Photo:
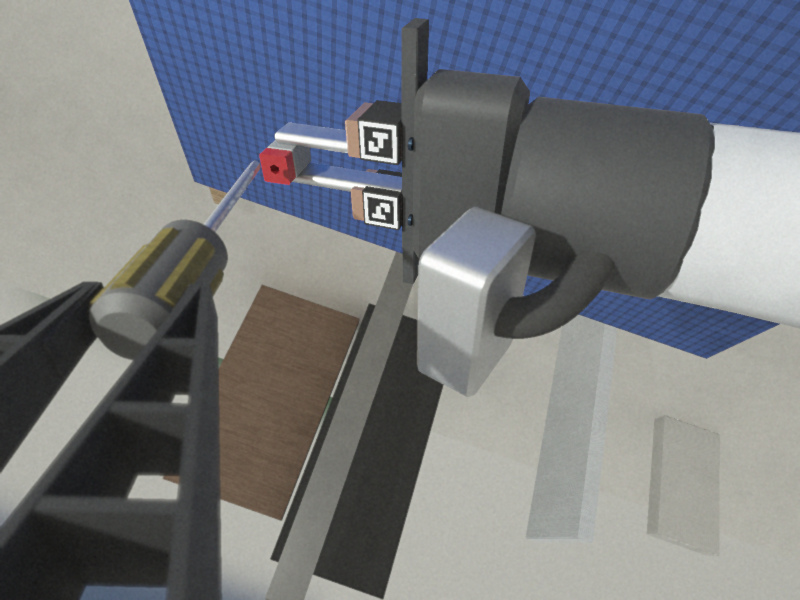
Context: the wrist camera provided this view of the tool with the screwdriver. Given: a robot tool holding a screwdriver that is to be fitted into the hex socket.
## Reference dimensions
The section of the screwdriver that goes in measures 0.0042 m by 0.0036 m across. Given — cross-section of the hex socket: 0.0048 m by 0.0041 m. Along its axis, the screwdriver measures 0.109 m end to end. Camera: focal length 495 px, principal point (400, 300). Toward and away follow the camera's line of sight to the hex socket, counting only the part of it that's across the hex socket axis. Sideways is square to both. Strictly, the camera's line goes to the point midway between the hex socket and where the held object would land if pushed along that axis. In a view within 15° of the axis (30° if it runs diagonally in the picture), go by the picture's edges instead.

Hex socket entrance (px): (274, 169)
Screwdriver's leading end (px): (256, 165)
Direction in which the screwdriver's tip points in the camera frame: [0.02, -0.57, 0.82]
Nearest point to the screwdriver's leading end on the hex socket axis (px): (263, 181)
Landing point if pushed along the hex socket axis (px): (268, 153)

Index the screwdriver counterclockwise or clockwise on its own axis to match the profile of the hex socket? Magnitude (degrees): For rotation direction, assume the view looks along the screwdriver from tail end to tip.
Hard to tell from this view: somewhere between 16 degrees clockwise and 16 degrees counterclockwise. A closer look or another angle would help.

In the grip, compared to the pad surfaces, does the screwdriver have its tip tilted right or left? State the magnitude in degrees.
0 degrees

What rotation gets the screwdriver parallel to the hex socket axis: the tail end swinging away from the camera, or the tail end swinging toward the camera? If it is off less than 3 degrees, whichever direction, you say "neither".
Away

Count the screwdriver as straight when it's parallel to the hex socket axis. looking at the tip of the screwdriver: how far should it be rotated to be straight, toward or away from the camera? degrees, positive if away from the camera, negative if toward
-16°

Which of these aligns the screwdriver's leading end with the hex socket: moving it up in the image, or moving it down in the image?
Down

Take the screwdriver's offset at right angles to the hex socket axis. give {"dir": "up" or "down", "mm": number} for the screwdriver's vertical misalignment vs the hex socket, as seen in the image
{"dir": "up", "mm": 6.2}
